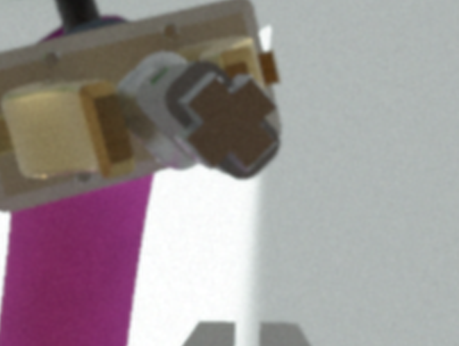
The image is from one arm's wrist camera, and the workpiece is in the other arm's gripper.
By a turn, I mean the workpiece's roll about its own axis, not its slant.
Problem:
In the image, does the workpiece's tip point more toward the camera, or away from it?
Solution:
toward

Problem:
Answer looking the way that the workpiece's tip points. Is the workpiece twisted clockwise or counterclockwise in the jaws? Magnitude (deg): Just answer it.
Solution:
29 degrees clockwise

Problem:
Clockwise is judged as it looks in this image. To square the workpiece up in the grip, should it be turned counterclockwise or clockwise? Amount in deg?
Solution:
29 degrees clockwise
